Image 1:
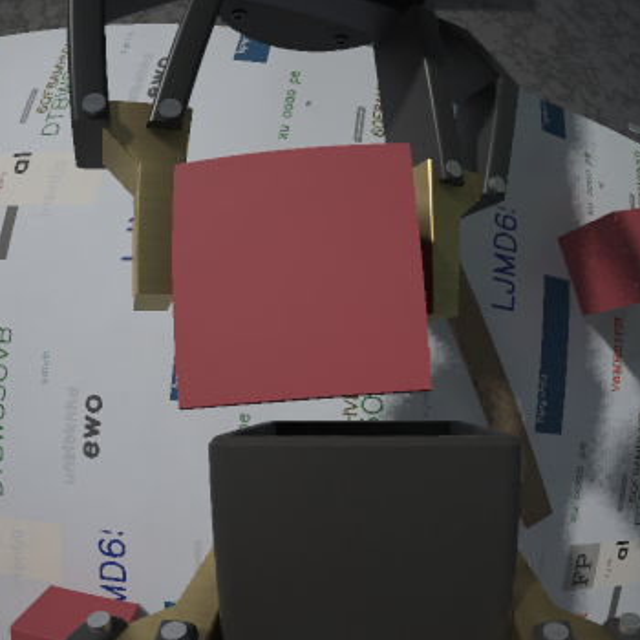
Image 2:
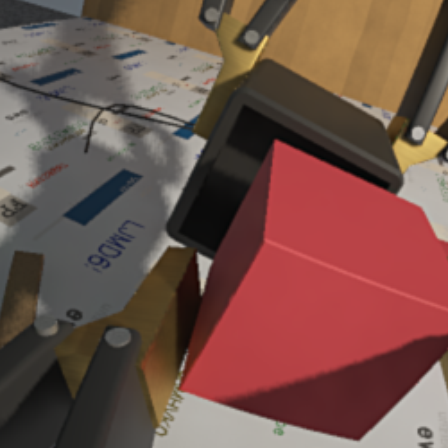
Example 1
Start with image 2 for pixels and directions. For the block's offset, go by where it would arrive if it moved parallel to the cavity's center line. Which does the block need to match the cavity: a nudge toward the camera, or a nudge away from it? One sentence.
It needs a nudge toward the camera.

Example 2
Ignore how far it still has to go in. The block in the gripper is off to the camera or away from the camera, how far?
Away from the camera, 4.3 mm.

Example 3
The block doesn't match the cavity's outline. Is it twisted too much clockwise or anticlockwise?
anticlockwise

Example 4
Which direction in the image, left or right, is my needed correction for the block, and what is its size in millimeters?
Left, 10.2 mm

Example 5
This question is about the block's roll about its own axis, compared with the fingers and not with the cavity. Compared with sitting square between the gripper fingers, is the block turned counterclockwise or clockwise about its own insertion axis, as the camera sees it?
Clockwise

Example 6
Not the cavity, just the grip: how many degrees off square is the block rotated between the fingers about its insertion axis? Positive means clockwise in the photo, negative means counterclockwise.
26°

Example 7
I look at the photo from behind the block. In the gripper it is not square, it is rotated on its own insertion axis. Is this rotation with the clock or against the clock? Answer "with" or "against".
with

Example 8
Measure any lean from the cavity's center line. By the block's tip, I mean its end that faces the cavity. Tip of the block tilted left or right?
Left
